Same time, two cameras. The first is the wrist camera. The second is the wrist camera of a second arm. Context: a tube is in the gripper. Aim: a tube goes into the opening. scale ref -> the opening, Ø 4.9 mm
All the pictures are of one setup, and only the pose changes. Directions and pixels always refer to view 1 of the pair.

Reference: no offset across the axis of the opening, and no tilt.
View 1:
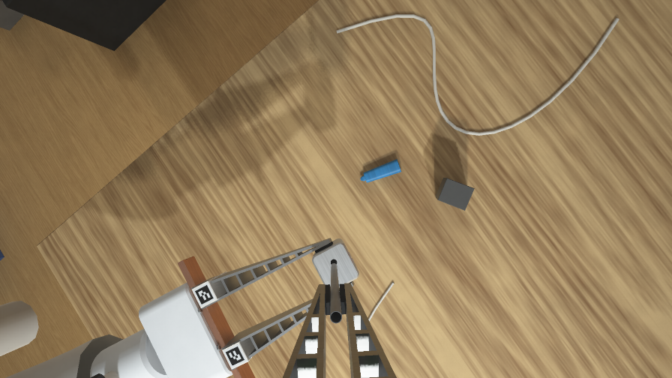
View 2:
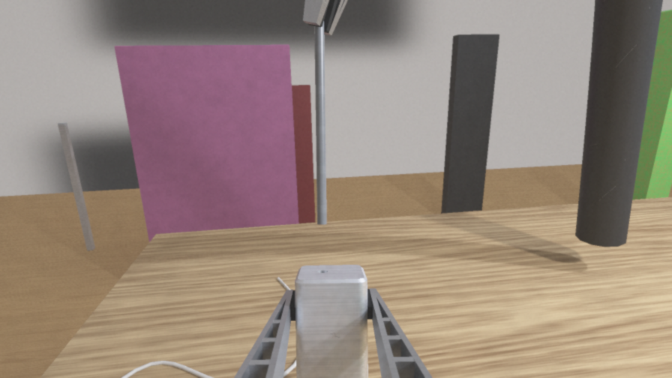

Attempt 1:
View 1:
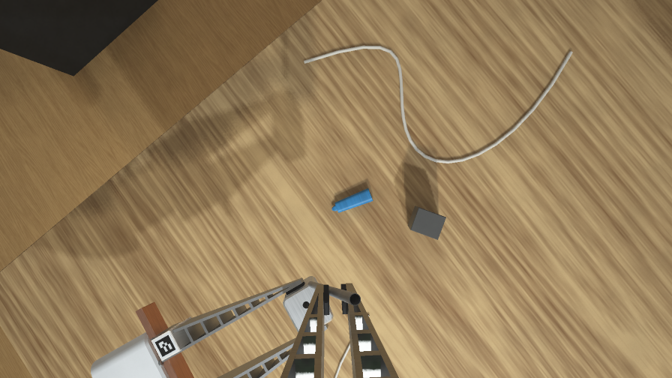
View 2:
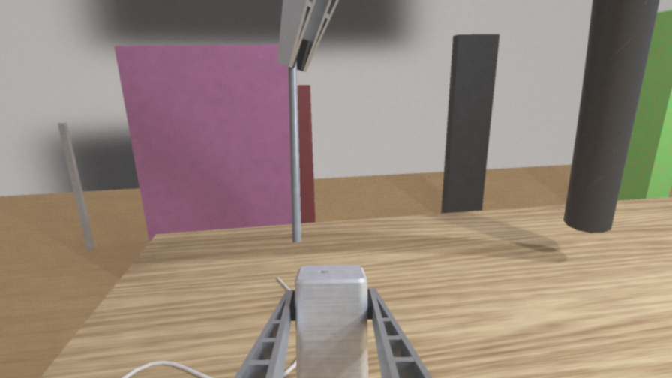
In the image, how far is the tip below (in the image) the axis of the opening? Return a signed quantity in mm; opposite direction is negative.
-15.9
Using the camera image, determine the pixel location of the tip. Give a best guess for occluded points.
(311, 284)
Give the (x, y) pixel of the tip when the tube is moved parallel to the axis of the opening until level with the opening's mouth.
(310, 282)

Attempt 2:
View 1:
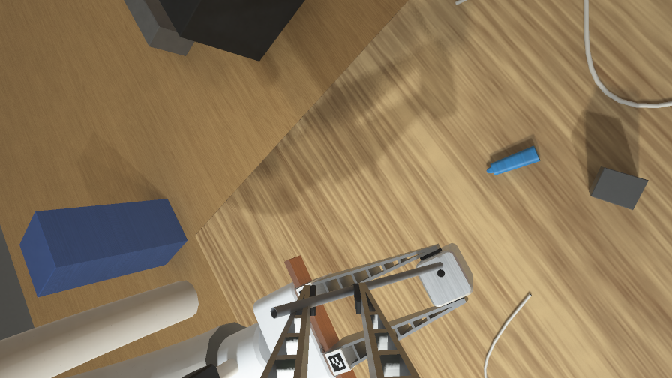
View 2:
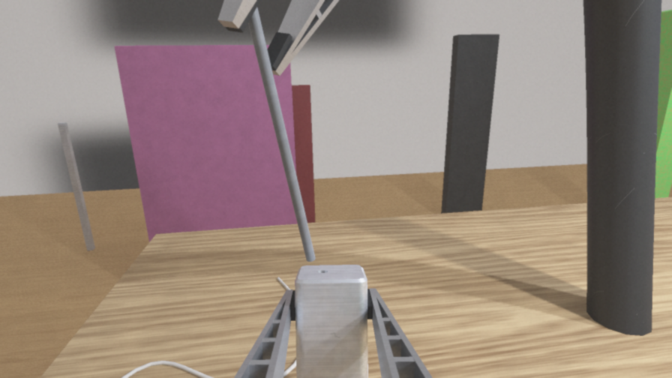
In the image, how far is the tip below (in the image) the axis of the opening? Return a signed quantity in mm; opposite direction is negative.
-6.0
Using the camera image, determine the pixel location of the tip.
(440, 265)
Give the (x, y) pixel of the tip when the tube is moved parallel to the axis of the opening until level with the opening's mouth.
(440, 263)
